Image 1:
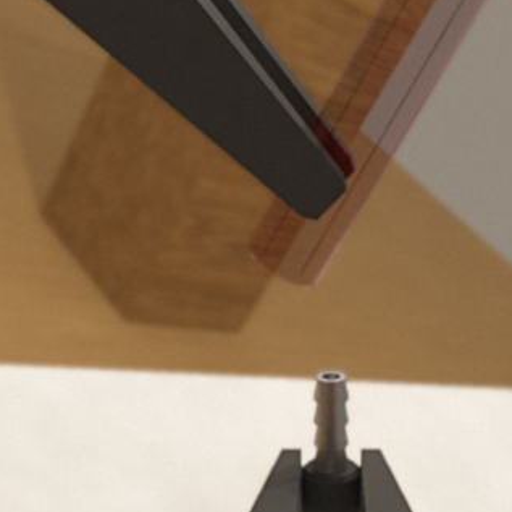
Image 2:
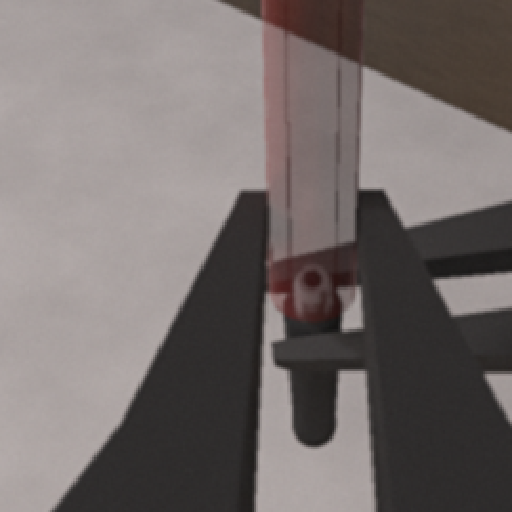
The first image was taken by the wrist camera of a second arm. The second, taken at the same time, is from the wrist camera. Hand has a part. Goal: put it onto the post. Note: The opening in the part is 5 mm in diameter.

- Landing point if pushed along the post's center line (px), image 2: (312,326)
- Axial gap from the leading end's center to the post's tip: 13 mm
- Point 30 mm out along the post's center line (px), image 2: (311,186)
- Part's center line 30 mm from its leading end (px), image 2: (313,54)
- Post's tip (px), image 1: (331,376)
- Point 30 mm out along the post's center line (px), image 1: (331,115)
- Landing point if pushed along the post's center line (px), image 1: (283,374)
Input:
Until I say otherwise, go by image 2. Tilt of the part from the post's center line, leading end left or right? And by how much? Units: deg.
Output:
Left, 0.6 degrees
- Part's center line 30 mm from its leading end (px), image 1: (422,21)
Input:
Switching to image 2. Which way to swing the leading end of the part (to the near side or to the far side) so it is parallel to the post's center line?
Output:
Far side
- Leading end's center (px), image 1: (281,265)
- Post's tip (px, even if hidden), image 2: (312,279)
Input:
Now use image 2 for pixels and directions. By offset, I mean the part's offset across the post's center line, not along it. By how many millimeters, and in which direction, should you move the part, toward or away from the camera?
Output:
6 mm away from the camera
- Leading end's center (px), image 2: (312,293)
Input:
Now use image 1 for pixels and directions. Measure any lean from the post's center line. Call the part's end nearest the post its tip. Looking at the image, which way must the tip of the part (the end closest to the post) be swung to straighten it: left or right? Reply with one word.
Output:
right
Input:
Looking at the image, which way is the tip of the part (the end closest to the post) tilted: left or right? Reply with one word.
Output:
left
